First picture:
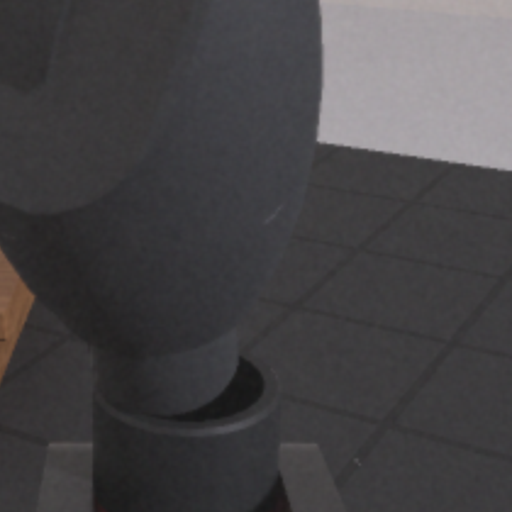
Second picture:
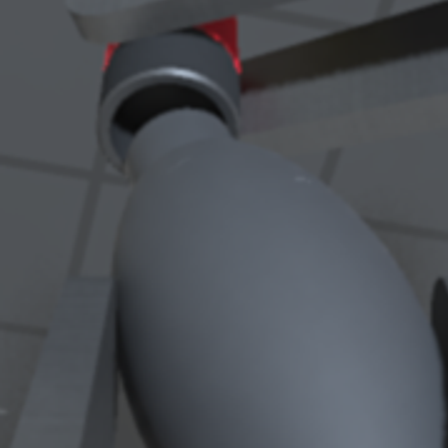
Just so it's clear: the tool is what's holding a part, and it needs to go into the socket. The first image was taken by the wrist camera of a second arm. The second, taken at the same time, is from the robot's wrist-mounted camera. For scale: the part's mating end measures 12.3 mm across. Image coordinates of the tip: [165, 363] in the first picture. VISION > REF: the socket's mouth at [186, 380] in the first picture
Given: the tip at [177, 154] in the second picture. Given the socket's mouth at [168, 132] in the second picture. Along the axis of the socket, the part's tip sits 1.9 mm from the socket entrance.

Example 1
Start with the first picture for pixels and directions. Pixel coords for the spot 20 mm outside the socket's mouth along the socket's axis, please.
[190, 158]
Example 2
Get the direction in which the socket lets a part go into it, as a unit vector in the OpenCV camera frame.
[0.00, 0.95, 0.30]
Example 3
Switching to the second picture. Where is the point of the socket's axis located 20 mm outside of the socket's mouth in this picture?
[161, 253]
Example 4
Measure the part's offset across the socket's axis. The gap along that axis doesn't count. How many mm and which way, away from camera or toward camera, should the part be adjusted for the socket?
1.5 mm toward the camera.
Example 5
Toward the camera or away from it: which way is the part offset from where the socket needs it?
Away
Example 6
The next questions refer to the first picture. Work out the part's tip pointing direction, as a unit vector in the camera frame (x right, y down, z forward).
[0.11, 0.83, 0.55]
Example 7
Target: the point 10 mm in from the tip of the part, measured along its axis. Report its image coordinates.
[154, 273]
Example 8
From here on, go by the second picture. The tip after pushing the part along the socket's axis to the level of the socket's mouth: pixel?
[178, 144]
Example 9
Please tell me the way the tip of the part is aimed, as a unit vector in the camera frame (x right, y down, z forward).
[-0.30, -0.42, 0.86]
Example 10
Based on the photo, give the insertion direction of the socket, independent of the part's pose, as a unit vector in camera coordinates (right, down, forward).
[0.00, -0.44, 0.90]
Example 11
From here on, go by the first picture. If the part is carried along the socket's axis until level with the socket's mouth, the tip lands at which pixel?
[165, 383]
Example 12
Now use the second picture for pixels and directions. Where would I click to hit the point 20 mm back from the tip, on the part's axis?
[235, 273]
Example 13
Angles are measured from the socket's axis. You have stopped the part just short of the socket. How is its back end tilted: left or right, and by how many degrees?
Right, 18°
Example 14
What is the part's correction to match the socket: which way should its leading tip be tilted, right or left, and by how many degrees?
Right, 18 degrees
